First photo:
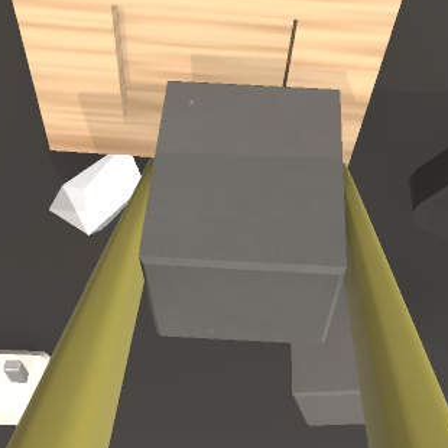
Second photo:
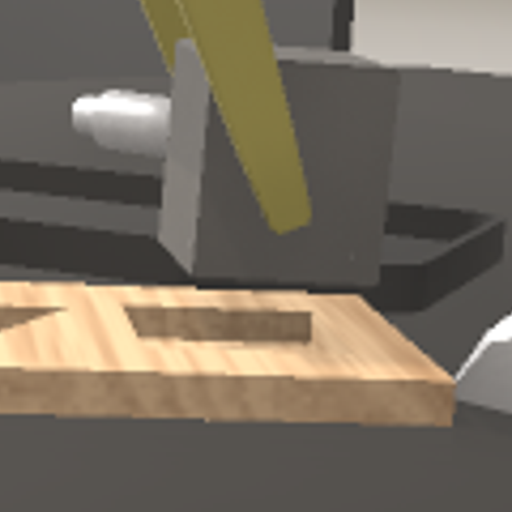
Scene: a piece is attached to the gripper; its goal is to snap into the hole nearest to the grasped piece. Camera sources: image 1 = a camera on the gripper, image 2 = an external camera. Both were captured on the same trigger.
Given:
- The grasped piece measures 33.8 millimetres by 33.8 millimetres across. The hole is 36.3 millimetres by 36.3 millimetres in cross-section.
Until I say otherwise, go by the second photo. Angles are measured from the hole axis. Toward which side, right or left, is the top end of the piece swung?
right

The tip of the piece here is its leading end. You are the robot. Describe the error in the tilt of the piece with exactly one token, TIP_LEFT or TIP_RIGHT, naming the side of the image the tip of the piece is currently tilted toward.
TIP_LEFT

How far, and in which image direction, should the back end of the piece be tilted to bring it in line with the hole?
2° to the left

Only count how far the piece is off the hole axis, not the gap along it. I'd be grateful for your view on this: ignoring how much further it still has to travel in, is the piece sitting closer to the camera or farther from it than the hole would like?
farther

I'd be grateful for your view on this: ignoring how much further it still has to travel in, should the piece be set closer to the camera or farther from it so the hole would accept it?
closer

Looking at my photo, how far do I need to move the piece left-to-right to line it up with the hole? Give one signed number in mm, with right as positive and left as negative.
-5 mm

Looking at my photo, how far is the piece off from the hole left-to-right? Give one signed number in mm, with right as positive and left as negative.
+5 mm

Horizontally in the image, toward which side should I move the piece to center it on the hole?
The left.
